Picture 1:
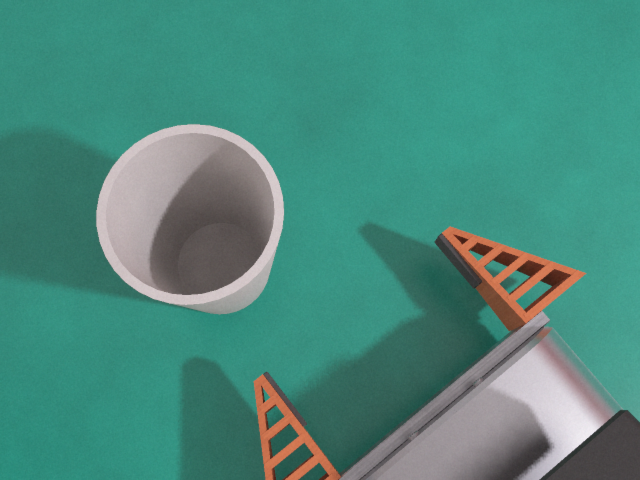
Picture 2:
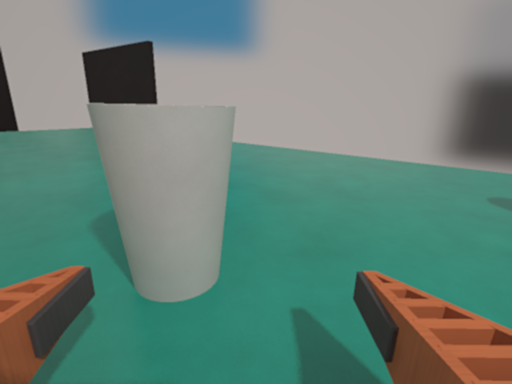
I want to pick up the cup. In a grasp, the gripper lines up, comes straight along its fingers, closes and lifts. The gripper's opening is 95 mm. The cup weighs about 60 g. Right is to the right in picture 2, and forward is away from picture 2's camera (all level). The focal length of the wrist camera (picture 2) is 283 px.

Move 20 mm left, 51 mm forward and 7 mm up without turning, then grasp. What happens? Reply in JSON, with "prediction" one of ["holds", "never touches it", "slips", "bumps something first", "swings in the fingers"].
{"prediction": "holds"}

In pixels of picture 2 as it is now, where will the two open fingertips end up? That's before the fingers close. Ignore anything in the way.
[106, 211] and [286, 214]

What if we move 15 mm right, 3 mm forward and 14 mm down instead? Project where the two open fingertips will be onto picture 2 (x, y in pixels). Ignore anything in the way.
[142, 308] and [387, 312]

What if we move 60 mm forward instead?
[151, 218] and [319, 221]
